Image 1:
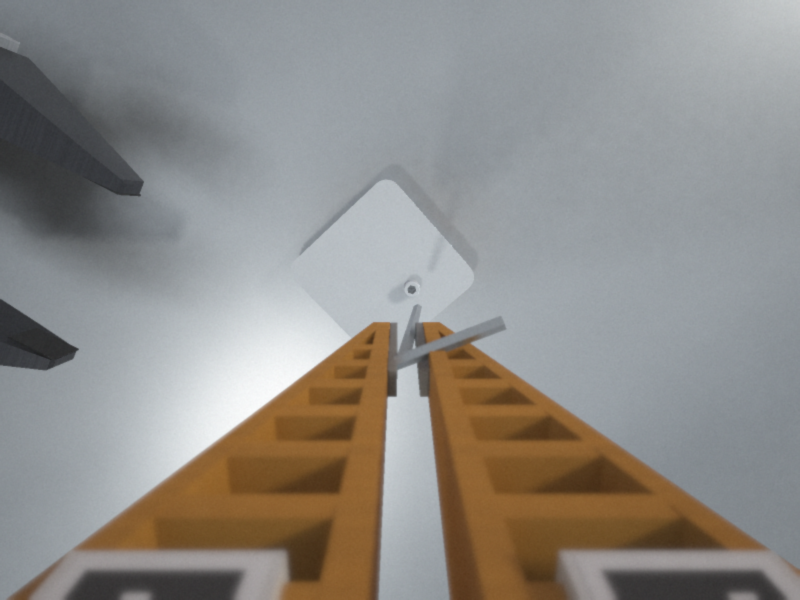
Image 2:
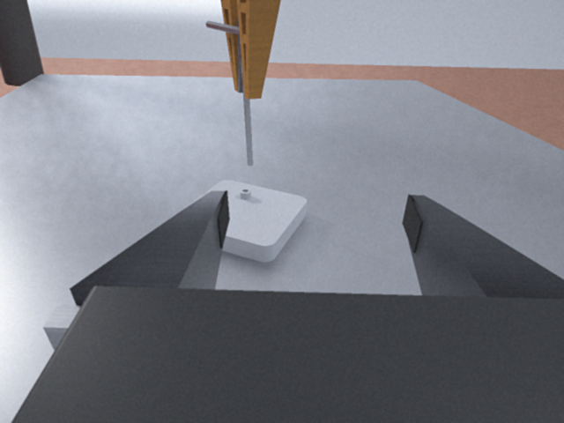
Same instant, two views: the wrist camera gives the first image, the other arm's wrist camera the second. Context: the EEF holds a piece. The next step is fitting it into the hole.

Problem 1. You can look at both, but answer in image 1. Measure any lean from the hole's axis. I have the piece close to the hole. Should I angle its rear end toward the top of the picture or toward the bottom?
Bottom
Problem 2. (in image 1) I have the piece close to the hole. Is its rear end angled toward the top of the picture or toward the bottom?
Top
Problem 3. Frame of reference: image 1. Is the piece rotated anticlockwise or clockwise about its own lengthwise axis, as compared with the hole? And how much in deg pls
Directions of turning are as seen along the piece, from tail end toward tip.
Can't tell exactly from this view: somewhere between 35° clockwise and 7° clockwise. A closer look or another angle would help.
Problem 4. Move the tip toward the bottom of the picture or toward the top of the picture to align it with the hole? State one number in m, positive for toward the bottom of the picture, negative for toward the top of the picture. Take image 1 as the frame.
-0.0035
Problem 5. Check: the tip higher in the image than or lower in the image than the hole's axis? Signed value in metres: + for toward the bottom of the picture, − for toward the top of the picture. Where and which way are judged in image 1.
0.0035
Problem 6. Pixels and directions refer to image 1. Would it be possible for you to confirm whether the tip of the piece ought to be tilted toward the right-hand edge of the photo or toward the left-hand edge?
It ought to be tilted toward the left-hand edge.
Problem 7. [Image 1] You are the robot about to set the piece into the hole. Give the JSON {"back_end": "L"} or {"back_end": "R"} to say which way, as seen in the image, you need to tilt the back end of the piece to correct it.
{"back_end": "R"}
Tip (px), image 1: (417, 308)
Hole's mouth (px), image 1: (411, 289)
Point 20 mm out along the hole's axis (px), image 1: (413, 302)
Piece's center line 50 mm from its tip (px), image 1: (408, 341)
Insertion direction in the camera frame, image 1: [0.00, -0.25, 0.97]
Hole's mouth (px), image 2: (245, 190)
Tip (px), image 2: (250, 164)
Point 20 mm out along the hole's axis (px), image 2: (245, 157)
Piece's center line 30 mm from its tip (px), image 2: (247, 112)
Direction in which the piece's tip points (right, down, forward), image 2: [0.00, 0.80, 0.60]
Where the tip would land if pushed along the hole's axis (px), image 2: (250, 188)
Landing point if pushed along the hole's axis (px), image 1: (416, 298)
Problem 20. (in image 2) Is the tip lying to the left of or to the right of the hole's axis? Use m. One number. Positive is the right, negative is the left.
0.0026
